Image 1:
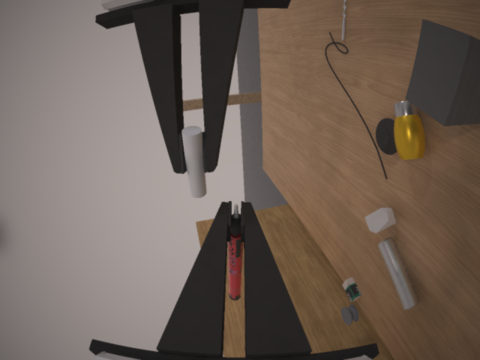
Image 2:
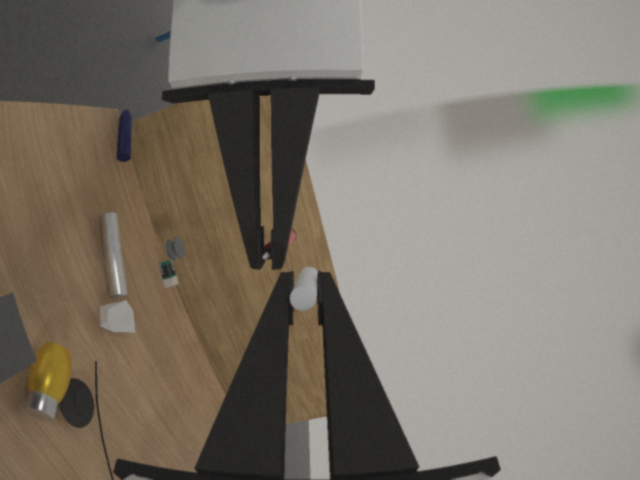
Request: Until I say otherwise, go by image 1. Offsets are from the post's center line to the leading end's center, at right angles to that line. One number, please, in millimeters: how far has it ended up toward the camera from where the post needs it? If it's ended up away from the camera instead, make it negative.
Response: -13.3 mm
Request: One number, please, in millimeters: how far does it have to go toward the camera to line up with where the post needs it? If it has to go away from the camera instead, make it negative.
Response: +13.3 mm
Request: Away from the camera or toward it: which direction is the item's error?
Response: Away from the camera.
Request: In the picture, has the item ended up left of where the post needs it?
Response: Yes
